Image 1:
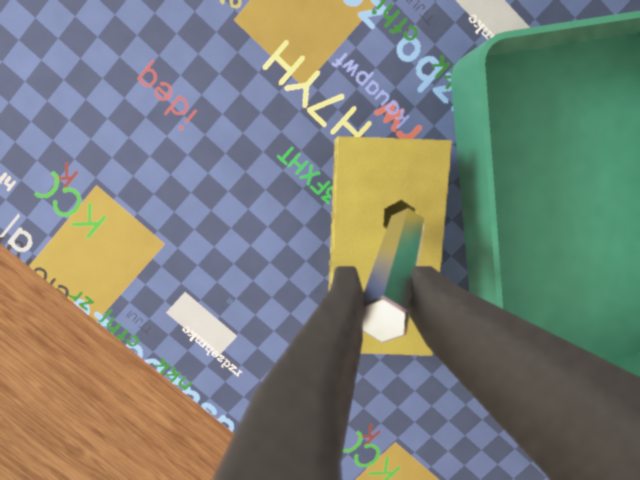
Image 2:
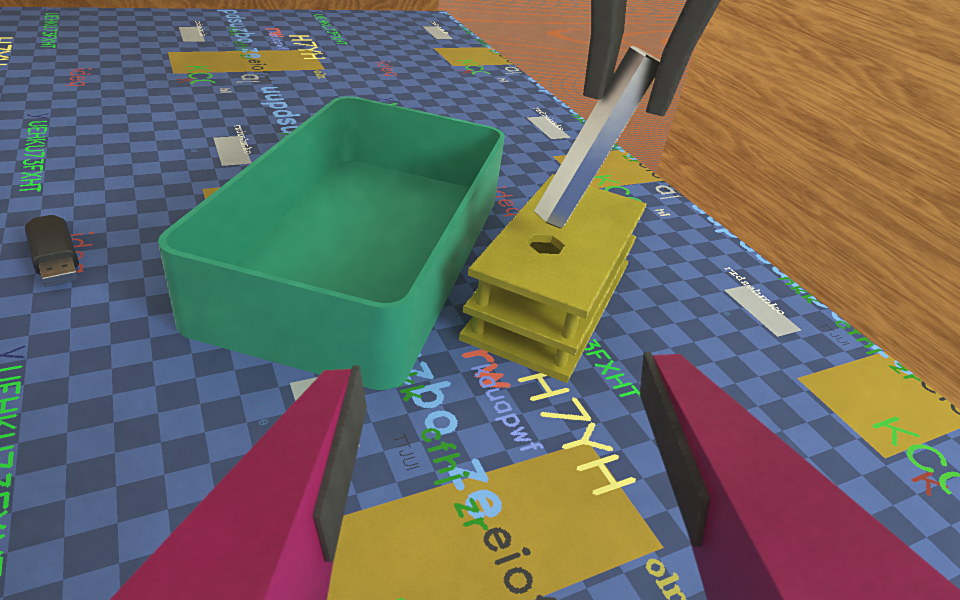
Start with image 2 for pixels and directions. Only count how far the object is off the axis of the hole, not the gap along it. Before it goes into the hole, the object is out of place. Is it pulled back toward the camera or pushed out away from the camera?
Pushed out
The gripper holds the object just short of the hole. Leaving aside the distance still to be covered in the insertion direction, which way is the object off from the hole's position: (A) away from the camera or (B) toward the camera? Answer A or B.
A
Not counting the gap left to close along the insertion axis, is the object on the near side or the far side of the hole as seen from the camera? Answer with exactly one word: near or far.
far
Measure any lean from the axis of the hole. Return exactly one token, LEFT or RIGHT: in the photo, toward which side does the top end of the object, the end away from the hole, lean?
RIGHT
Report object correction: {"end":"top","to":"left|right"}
{"end":"top","to":"left"}
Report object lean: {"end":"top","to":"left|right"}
{"end":"top","to":"right"}
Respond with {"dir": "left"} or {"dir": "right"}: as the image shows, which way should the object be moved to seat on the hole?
{"dir": "right"}
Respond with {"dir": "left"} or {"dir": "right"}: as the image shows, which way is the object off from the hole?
{"dir": "left"}
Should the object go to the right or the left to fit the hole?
It should go to the right.
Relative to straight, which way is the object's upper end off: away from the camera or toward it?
Its upper end is off away from the camera.
